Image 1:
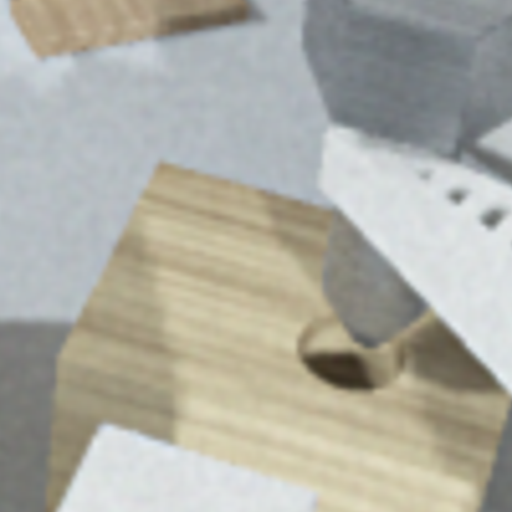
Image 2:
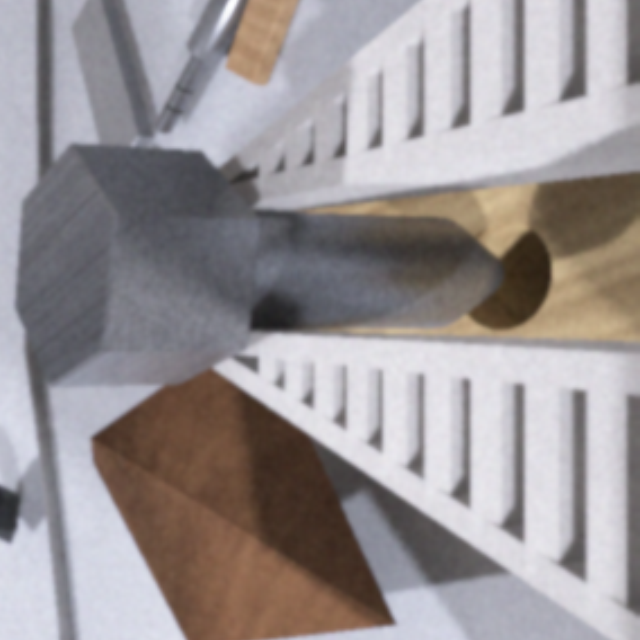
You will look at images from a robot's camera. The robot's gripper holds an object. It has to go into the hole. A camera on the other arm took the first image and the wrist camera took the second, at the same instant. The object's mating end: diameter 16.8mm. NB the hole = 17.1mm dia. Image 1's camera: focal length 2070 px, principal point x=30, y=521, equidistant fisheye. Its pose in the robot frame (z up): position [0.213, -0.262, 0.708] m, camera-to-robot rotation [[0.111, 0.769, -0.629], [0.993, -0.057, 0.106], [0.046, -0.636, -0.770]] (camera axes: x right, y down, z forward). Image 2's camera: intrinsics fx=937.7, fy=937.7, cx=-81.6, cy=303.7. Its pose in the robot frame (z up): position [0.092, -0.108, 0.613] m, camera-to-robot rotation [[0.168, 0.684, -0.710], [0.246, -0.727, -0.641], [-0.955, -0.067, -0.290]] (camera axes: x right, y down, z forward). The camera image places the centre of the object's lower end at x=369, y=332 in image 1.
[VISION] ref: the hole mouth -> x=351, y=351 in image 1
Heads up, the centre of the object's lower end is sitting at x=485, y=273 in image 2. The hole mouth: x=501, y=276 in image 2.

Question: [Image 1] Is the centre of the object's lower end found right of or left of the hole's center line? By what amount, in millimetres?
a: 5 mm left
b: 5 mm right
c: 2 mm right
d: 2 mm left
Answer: c
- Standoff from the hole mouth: 6 mm

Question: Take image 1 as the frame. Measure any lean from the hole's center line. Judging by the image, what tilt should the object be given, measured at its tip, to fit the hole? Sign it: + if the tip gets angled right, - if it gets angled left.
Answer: -2°

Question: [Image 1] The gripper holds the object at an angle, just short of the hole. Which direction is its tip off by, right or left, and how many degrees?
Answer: Right, 2 degrees
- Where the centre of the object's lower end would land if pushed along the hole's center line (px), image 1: x=363, y=358
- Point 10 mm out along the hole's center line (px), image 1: x=362, y=305
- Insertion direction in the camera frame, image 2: [0.95, 0.07, 0.29]

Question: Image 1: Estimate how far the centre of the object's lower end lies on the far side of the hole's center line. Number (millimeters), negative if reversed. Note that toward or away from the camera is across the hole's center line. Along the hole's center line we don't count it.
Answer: -1

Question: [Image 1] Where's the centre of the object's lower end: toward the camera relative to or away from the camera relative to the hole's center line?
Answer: Toward
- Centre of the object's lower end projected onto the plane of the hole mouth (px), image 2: x=514, y=276
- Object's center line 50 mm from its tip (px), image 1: x=414, y=86
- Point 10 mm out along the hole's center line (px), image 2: x=451, y=271
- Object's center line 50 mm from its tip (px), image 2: x=202, y=269

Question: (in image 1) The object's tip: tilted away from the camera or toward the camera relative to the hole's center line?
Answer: Away

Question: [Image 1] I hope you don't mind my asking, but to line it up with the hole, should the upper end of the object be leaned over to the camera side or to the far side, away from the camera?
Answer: Far side
